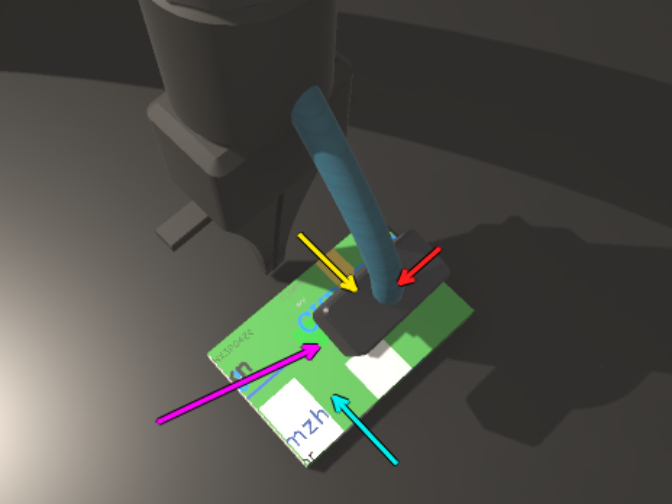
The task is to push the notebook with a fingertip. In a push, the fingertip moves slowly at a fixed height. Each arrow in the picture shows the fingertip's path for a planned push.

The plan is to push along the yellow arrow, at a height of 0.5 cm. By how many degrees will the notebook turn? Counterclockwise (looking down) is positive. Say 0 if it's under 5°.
-13
